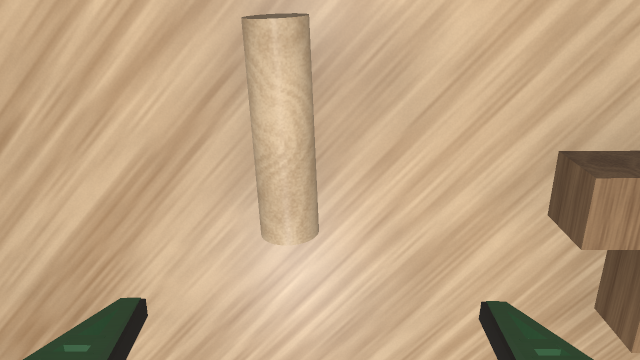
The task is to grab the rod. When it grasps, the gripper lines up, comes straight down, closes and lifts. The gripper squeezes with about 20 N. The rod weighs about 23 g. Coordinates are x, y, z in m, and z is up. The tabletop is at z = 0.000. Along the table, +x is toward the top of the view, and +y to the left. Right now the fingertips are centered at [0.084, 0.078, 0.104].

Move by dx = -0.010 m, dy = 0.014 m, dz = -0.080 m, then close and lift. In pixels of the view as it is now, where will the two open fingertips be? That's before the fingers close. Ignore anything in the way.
[177, 204] and [378, 206]

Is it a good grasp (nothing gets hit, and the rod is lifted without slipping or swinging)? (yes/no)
no

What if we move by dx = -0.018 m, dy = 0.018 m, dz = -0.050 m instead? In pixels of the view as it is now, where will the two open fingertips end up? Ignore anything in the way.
[145, 264] and [375, 266]

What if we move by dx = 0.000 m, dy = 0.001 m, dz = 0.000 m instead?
[143, 306] and [475, 309]
